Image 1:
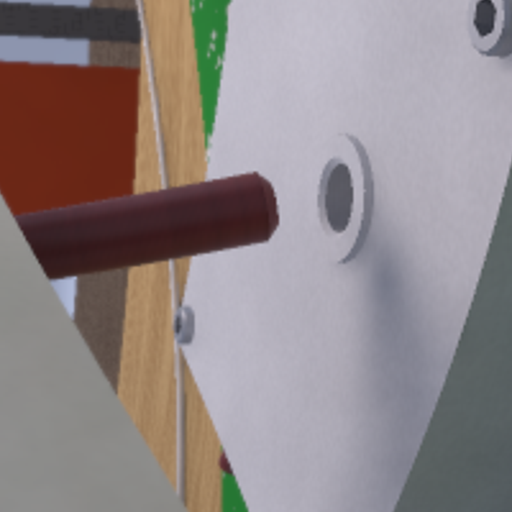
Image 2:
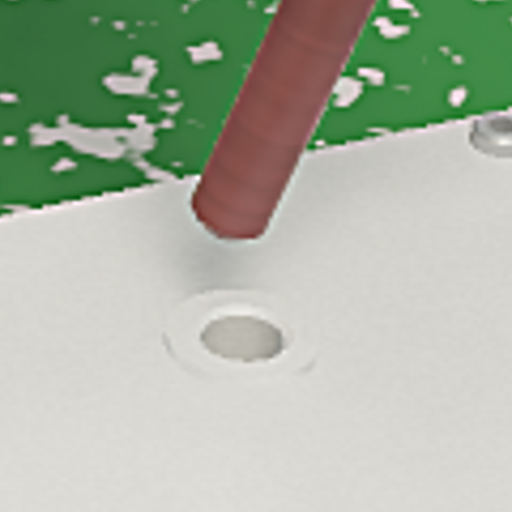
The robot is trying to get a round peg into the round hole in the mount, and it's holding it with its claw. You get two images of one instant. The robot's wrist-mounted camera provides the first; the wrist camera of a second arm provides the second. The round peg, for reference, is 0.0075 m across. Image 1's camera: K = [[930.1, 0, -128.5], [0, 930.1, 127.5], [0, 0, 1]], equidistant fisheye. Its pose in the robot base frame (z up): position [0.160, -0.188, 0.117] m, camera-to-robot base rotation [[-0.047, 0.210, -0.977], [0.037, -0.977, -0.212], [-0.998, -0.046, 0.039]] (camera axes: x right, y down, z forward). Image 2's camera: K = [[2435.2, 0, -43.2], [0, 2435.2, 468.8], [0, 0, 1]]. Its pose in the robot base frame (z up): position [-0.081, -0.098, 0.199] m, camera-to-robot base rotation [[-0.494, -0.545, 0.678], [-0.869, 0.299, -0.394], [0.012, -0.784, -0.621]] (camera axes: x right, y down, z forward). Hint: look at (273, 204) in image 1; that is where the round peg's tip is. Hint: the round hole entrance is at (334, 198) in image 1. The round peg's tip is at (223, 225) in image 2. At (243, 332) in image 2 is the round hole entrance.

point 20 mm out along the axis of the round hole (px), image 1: (169, 192)
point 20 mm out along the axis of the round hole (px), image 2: (262, 146)
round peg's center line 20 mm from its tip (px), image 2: (309, 40)
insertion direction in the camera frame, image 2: [-0.01, 0.78, 0.62]
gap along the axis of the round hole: 9.5 mm
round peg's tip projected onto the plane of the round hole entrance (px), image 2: (215, 310)
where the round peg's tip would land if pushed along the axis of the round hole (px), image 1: (351, 206)
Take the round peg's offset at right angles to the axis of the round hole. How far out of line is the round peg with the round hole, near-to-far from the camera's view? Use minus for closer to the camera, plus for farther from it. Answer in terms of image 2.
+3.2 mm
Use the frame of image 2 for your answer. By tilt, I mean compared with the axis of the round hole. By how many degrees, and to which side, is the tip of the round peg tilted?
17.3° to the left
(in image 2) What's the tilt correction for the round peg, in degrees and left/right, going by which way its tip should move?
17.3° right
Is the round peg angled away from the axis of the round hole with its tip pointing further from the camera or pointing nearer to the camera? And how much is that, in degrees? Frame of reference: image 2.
nearer, 2.7 deg
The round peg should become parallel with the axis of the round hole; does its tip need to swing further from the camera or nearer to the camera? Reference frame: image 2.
further
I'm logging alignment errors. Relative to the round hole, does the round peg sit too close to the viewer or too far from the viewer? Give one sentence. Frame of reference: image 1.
It sits too close to the viewer.
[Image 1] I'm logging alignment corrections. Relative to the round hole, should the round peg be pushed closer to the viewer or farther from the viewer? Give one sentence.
It should be pushed farther from the viewer.
